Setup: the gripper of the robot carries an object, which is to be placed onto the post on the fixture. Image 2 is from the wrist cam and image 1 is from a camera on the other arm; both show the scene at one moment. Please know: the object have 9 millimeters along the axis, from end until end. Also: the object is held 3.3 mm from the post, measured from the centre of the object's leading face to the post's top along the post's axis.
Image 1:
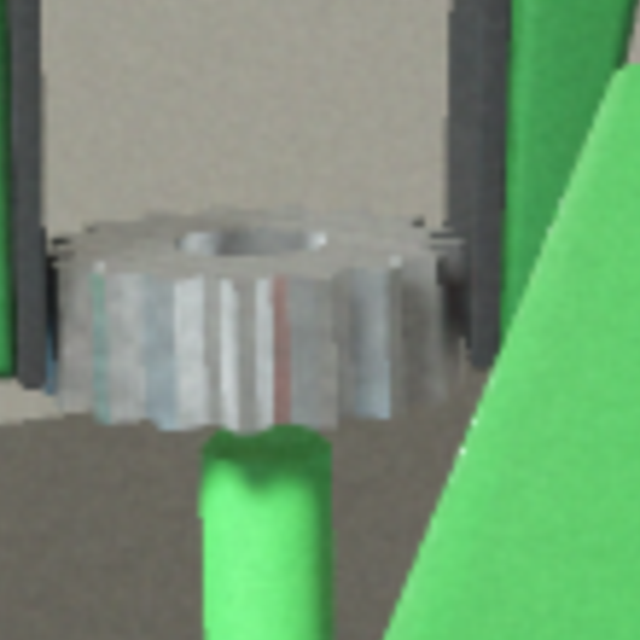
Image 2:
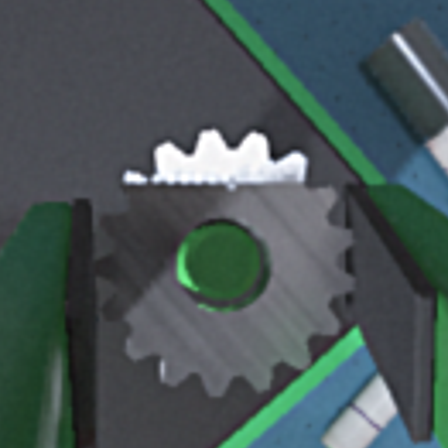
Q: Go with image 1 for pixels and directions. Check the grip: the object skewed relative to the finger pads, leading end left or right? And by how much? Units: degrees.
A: 0 degrees
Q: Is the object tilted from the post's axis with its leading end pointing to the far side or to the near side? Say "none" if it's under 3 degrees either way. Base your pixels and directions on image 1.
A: none
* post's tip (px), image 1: (265, 433)
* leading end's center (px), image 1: (254, 384)
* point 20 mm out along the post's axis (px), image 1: (258, 131)
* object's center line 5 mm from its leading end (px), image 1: (252, 309)
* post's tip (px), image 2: (222, 262)
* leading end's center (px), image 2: (219, 263)
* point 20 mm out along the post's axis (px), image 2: (237, 264)
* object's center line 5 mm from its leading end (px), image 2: (222, 263)
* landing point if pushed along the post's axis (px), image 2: (217, 262)
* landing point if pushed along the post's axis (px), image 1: (255, 434)
